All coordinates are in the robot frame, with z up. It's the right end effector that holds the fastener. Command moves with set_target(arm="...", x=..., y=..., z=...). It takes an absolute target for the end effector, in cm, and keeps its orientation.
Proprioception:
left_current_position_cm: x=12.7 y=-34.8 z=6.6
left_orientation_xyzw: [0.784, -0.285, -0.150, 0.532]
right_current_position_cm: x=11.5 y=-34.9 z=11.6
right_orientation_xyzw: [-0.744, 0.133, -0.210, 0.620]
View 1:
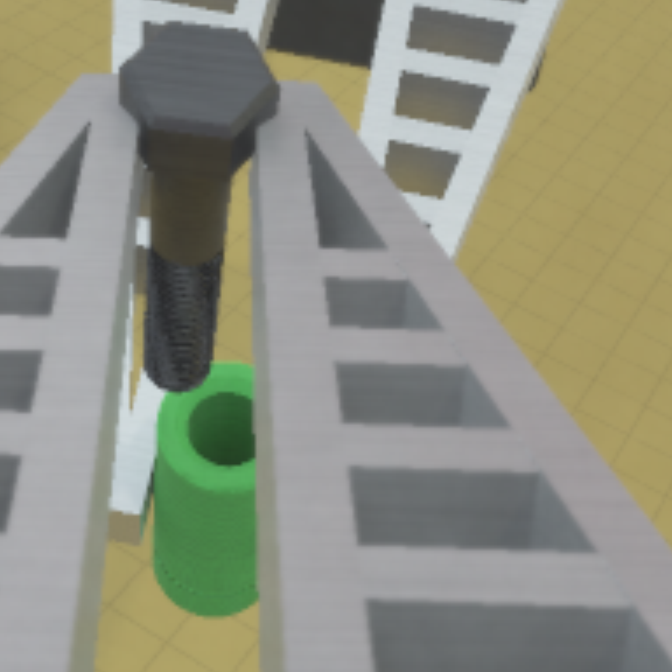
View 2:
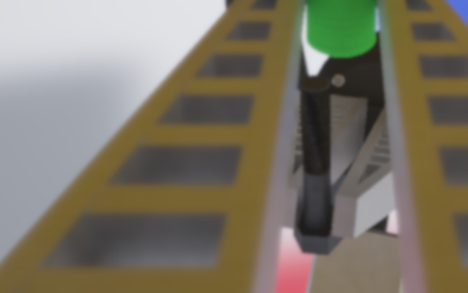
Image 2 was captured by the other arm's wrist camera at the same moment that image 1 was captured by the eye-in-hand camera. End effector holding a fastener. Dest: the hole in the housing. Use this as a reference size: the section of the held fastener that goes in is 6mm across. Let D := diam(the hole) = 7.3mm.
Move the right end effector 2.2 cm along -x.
set_target(arm="right", x=9.3, y=-34.9, z=11.6)
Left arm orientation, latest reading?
[0.784, -0.285, -0.150, 0.532]
